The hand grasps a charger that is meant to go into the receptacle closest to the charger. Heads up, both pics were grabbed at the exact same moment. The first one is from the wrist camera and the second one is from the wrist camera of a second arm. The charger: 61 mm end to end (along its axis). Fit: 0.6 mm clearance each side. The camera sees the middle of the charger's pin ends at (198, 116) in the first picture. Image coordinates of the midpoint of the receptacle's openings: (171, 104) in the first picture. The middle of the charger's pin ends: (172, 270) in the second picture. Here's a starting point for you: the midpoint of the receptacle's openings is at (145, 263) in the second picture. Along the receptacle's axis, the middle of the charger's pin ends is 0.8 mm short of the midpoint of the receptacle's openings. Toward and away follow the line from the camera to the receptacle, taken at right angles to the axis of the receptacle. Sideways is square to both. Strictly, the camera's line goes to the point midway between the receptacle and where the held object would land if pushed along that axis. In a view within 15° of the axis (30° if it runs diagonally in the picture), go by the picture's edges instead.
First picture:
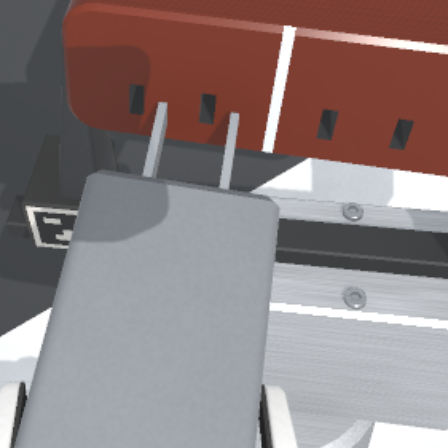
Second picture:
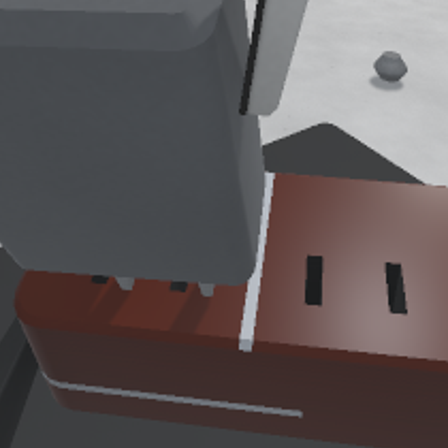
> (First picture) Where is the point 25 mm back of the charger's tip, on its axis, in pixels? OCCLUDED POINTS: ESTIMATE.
(174, 245)
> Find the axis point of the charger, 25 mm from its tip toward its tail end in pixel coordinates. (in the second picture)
(137, 189)
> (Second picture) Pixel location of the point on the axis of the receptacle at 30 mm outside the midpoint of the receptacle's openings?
(116, 126)
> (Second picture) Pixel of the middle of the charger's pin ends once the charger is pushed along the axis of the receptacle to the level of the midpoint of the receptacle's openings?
(173, 274)
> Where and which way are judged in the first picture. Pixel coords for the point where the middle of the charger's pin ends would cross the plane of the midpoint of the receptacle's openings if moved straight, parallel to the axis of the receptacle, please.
(199, 113)
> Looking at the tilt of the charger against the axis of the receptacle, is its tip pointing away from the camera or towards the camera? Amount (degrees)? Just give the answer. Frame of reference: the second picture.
8 deg away
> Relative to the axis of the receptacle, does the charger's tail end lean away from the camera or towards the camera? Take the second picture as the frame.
towards
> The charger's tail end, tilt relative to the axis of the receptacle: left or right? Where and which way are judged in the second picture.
left
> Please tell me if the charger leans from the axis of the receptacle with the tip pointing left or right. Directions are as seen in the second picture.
right
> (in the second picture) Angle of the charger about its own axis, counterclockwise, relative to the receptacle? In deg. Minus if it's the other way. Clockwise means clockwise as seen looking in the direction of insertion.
0
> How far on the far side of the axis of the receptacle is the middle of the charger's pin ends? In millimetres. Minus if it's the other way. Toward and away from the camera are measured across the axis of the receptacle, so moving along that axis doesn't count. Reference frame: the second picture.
-3.5
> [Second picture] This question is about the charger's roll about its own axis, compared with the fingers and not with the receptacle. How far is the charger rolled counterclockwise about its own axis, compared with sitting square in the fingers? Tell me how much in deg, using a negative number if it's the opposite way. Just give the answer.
2
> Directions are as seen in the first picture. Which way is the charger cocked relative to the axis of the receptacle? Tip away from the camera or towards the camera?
towards
